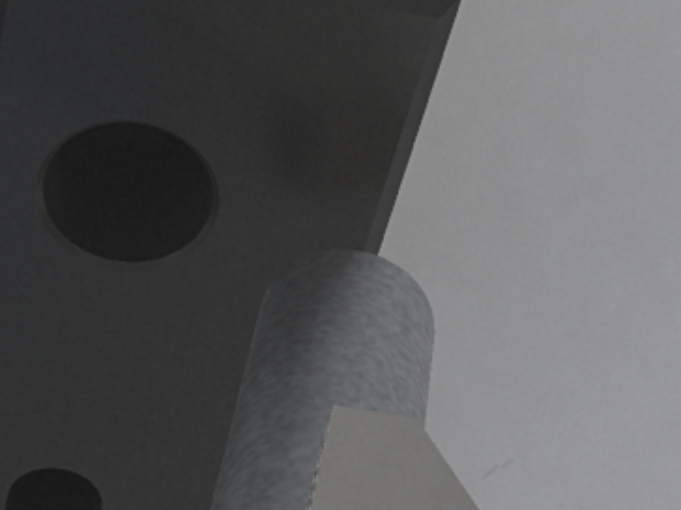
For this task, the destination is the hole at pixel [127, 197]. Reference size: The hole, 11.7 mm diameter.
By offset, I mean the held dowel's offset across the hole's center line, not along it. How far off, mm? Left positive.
-15.1 mm
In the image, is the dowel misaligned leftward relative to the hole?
No
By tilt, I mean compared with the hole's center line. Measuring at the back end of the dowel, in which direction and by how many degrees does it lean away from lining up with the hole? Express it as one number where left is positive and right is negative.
+6.7°
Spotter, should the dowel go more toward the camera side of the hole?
Yes
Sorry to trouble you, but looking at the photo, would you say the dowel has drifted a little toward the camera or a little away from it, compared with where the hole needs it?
away
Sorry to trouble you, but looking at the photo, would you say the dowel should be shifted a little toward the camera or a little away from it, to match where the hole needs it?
toward
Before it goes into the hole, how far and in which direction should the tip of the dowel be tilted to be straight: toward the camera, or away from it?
4.7° toward the camera
